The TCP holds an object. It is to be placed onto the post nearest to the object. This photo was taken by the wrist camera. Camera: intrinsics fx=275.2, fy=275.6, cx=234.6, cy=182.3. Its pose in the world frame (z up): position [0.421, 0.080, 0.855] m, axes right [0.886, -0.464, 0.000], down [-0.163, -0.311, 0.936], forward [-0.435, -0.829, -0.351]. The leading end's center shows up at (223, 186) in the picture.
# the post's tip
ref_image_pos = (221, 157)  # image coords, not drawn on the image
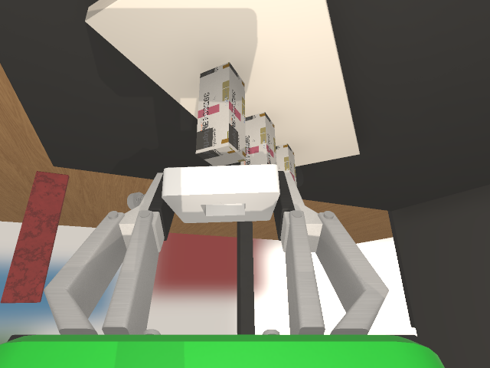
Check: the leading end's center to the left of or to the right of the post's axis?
Right

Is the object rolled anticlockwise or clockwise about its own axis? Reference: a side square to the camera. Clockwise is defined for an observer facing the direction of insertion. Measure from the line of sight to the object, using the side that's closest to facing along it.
Anticlockwise

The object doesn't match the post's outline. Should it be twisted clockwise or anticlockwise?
anticlockwise

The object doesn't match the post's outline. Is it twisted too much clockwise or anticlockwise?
clockwise

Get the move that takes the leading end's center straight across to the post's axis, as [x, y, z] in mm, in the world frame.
[-4.3, -3.6, 0.0]

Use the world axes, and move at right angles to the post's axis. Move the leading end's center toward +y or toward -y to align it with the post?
-y

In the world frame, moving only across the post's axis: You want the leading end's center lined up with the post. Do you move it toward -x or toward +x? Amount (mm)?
4.3 mm -x

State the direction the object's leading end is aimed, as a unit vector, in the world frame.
[-0.03, 0.00, -1.00]

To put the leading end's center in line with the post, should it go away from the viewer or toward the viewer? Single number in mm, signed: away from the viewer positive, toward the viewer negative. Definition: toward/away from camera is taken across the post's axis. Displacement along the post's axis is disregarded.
5.3

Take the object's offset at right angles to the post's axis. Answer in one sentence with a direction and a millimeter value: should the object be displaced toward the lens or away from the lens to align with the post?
It should be displaced 5.3 mm away from the lens.
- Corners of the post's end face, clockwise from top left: (195, 153), (228, 145), (245, 160), (215, 167)
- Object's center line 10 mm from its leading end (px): (224, 201)
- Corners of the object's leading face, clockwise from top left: (162, 167), (278, 163), (268, 199), (185, 202)
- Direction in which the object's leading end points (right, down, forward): [-0.03, -0.93, 0.36]
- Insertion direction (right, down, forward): [0.00, -0.94, 0.35]
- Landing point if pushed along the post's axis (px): (224, 153)
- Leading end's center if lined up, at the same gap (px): (220, 188)
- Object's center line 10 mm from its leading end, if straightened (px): (223, 201)
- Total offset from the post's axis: 5.6 mm
